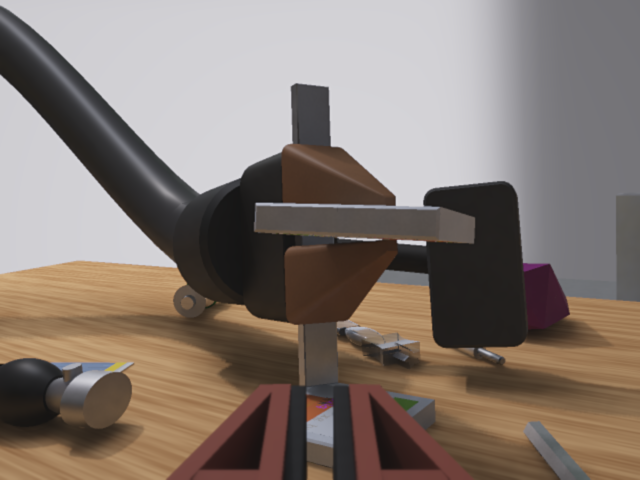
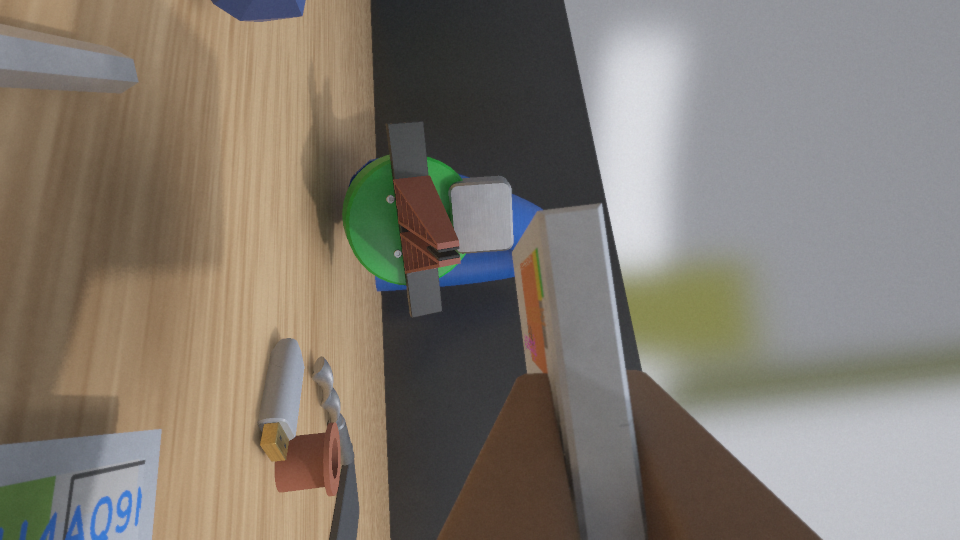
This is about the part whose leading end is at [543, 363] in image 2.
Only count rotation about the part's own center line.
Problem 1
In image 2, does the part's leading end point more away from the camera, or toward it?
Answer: Away
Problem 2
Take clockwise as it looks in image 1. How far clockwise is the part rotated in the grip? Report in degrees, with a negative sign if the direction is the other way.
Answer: 5
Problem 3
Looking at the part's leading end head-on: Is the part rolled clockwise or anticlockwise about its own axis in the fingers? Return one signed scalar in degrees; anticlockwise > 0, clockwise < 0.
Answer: -5
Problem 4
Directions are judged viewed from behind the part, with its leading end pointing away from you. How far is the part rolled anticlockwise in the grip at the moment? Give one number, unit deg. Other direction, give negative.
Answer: 5
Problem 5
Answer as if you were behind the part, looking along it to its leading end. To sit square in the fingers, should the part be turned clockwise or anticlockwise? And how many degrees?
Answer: 5 deg clockwise
